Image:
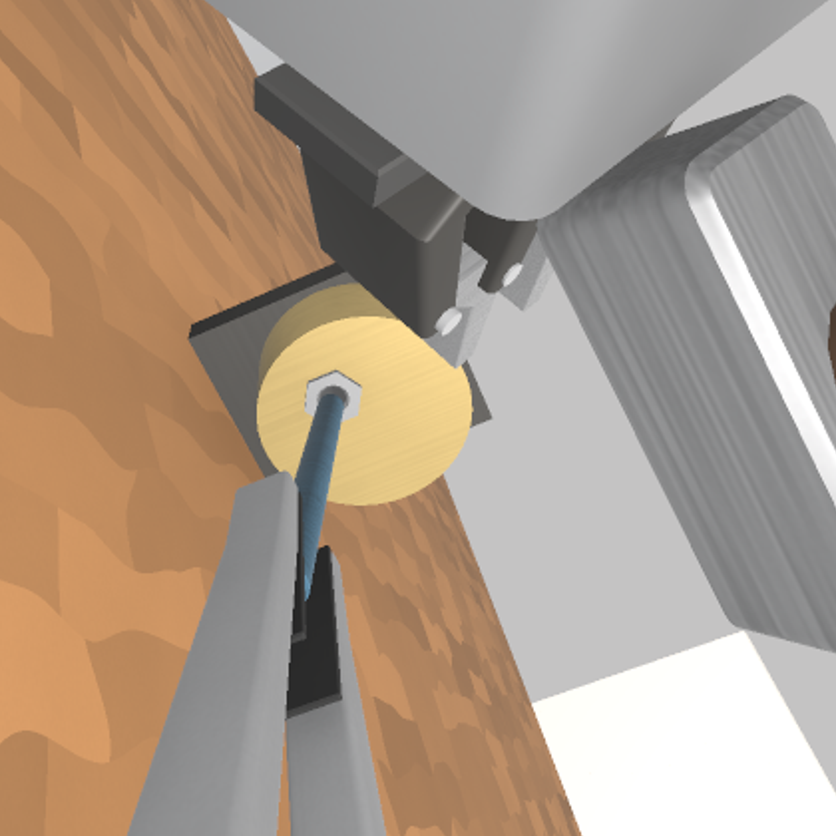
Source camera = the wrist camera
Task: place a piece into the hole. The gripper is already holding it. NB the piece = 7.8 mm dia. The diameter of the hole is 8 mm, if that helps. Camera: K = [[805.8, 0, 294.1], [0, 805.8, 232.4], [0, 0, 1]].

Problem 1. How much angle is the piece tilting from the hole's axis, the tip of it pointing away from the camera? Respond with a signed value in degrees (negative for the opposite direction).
16
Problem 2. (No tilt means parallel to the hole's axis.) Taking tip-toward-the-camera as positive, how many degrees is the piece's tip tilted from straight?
-16 degrees
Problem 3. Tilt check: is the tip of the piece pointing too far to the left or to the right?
right
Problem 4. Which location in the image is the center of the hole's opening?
x=333, y=399
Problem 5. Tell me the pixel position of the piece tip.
x=330, y=406
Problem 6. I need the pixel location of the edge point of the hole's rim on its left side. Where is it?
x=319, y=401
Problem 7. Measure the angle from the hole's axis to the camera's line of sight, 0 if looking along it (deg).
31
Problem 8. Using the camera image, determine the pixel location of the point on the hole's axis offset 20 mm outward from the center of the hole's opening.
x=337, y=437
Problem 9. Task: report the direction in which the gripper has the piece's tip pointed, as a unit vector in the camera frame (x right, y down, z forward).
[0.11, -0.06, 0.99]
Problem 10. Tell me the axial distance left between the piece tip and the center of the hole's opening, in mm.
3.7
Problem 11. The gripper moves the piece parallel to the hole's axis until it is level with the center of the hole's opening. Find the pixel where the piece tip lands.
x=330, y=400
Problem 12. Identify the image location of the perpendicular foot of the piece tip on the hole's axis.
x=333, y=406
